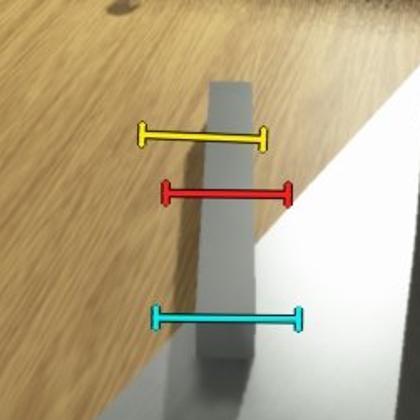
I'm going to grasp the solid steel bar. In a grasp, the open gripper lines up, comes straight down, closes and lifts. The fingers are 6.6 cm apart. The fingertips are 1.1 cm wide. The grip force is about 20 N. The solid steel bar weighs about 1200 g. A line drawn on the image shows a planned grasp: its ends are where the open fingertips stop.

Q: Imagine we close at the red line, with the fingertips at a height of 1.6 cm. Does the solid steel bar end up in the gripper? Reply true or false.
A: true
